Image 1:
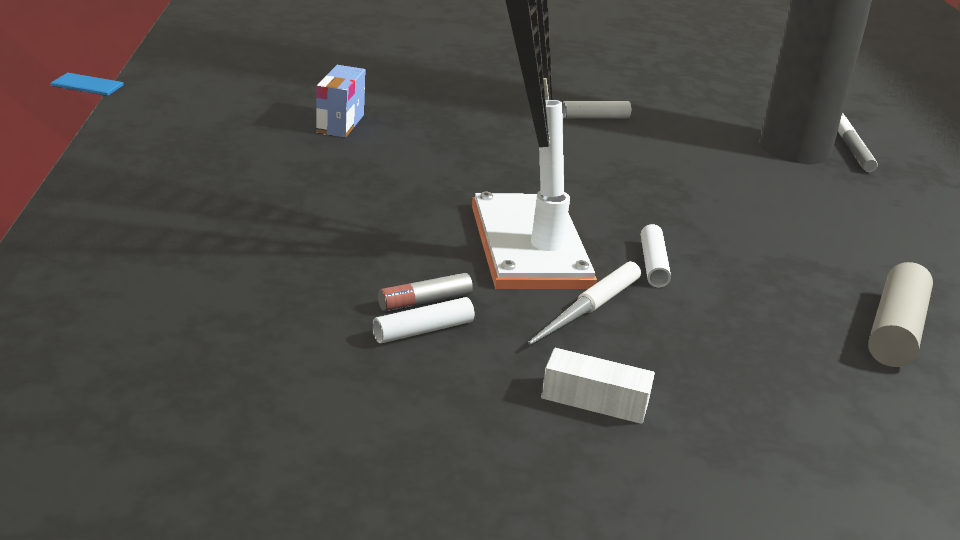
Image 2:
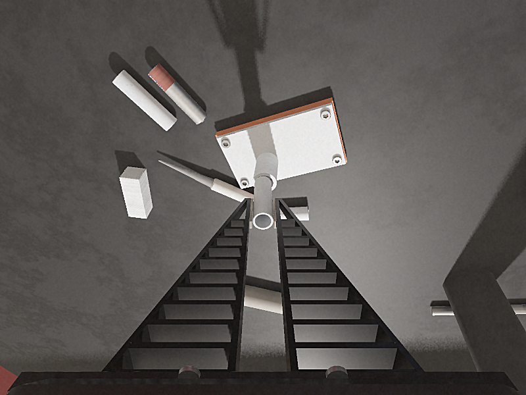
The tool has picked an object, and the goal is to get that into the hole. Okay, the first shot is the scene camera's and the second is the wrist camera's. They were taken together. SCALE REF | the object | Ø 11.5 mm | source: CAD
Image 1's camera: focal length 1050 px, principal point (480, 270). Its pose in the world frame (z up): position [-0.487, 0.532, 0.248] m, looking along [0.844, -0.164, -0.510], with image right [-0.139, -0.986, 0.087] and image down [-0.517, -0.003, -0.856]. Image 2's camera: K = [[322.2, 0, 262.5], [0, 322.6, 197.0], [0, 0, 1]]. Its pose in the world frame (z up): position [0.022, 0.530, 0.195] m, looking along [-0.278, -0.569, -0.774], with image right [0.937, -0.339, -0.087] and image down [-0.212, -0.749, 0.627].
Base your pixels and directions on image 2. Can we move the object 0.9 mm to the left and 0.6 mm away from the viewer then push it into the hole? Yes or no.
No. That move goes the wrong way. Swing the object's rear end 3.8° to the left and 9.9° away from the viewer, pivoting on its tip. Move the object 0.9 mm to the right and 0.6 mm away from the viewer. Then slide it straight in.

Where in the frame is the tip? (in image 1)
(552, 192)

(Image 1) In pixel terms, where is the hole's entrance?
(553, 196)

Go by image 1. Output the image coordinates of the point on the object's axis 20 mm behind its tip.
(551, 153)

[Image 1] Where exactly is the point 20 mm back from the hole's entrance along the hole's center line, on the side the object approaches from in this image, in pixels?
(558, 159)

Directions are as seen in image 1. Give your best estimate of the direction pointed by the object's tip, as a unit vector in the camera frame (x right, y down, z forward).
[0.06, 0.91, 0.41]

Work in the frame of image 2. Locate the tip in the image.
(262, 183)

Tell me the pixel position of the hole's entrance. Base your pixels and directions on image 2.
(264, 182)

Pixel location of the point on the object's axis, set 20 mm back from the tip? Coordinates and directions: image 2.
(262, 198)

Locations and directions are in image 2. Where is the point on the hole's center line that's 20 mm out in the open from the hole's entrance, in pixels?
(261, 201)

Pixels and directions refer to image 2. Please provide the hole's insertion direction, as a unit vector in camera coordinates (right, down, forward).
[0.09, -0.63, 0.77]

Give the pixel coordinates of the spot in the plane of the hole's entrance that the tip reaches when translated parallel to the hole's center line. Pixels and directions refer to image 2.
(263, 181)

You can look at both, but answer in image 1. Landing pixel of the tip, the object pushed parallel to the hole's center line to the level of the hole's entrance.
(551, 196)

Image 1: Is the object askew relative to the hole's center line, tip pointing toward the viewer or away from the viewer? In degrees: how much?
5.8° toward

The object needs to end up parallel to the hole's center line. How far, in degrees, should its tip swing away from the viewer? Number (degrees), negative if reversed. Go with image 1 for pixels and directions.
5.8
